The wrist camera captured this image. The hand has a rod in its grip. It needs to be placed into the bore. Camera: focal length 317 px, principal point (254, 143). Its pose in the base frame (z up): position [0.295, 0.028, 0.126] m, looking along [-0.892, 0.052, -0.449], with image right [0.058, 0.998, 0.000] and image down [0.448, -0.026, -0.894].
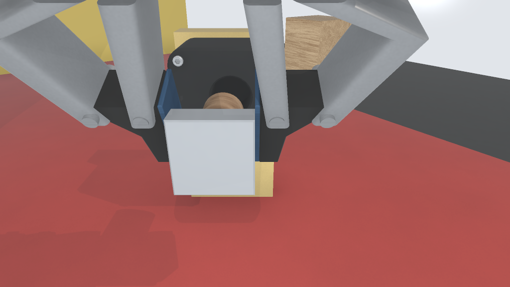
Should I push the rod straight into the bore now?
Not yet. Move the rod 1.6 mm to the right and 2.9 mm toward the viewer. Then push it straight in.

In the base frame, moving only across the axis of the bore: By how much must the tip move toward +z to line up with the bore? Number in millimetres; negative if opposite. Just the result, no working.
2.4

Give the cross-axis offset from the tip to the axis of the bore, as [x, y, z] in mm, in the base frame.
[0.1, 2.3, 2.4]
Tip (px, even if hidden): (223, 111)
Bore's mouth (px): (230, 97)
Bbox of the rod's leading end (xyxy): [205, 93, 241, 127]
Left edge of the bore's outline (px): (210, 92)
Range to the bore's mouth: 15.0 cm
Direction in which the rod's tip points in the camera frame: [0.00, -0.45, 0.89]
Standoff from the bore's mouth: 11.7 mm
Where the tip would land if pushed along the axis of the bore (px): (226, 102)
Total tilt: 0°
